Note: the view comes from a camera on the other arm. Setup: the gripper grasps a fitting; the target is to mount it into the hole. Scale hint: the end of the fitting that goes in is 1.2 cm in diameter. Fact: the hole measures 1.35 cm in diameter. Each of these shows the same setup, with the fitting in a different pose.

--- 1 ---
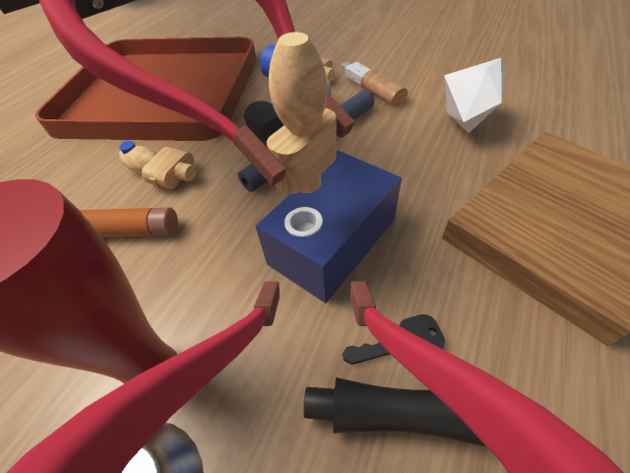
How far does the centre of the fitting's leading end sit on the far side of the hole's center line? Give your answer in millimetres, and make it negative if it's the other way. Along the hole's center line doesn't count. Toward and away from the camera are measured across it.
-1.0

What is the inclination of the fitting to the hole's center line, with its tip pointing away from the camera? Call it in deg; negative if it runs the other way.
1
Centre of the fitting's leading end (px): [307, 184]
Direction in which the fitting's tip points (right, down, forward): [0.05, 0.61, 0.79]

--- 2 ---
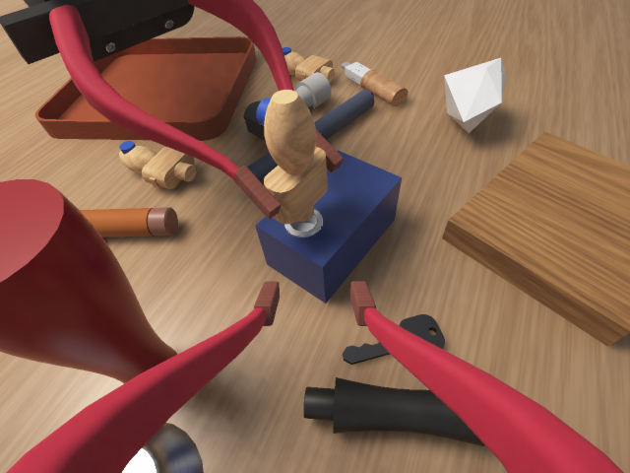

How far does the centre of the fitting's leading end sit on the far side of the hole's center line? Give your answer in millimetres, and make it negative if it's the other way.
-0.2

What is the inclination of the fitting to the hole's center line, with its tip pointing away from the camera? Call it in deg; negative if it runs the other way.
0
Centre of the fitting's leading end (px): [302, 213]
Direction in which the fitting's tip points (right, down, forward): [0.07, 0.61, 0.79]

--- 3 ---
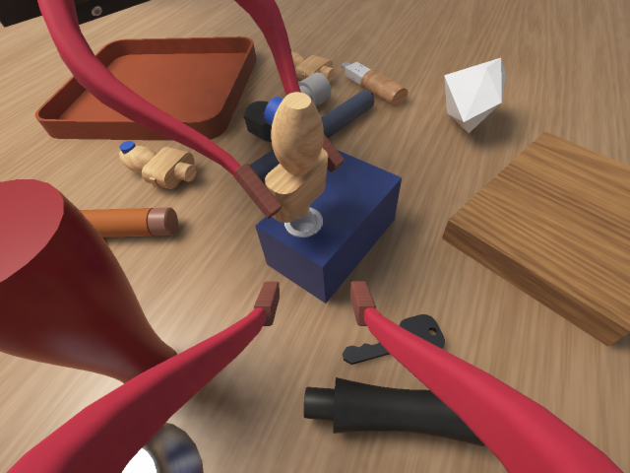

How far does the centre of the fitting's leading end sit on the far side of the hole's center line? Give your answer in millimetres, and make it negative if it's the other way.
1.2

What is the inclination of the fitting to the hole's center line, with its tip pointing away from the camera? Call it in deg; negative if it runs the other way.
6
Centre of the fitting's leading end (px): [297, 209]
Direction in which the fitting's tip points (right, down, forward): [-0.04, 0.54, 0.84]

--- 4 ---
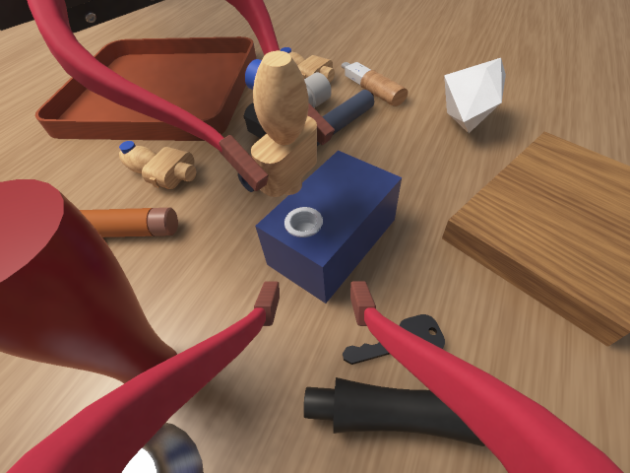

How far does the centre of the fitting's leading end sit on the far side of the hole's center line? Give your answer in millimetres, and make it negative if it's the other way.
6.2

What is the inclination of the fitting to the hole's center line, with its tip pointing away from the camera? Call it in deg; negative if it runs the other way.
5
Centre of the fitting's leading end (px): [289, 185]
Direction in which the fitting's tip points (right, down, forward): [0.01, 0.55, 0.84]

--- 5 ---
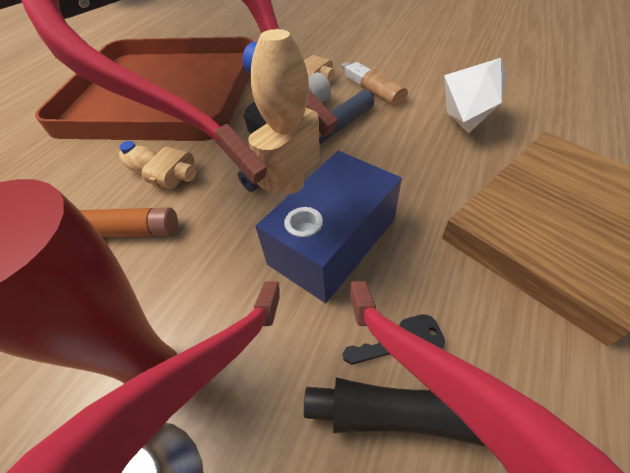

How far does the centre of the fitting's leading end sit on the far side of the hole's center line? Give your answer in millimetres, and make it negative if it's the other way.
-0.5

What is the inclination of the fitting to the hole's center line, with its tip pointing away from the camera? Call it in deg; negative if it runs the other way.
-2
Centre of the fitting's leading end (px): [290, 185]
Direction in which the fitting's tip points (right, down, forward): [0.03, 0.65, 0.76]

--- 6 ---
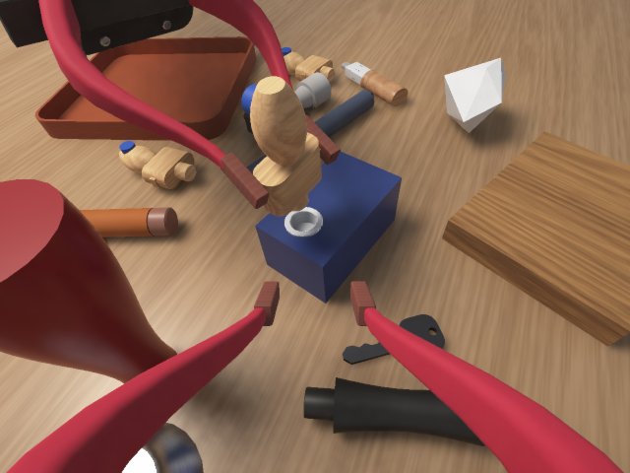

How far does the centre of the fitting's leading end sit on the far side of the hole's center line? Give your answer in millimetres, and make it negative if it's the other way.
-0.4

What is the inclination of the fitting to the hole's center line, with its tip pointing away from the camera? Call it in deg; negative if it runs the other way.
6
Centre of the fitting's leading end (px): [295, 201]
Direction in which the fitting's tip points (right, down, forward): [0.09, 0.53, 0.85]

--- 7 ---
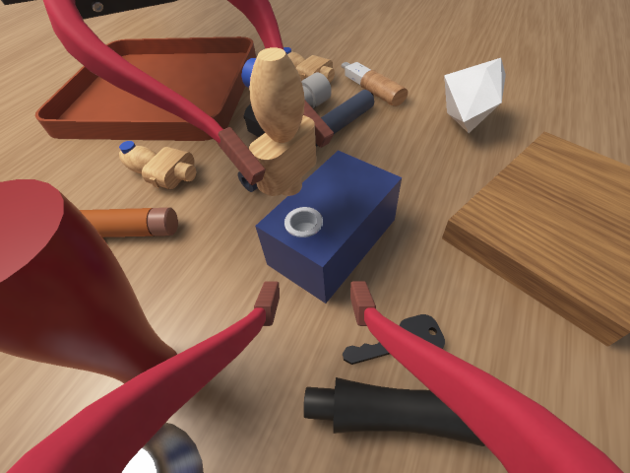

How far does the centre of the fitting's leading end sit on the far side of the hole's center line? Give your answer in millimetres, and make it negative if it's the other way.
5.8

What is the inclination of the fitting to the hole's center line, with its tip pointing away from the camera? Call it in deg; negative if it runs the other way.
1
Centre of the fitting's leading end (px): [289, 187]
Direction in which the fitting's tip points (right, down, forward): [0.04, 0.61, 0.79]

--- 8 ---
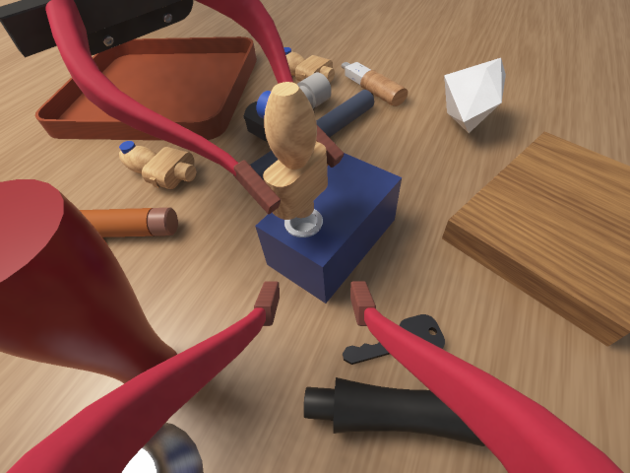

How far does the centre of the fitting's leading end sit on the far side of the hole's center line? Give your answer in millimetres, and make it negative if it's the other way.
0.0

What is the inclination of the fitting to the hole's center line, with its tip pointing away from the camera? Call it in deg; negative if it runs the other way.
0
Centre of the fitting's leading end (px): [301, 209]
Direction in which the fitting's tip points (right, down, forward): [0.06, 0.62, 0.78]
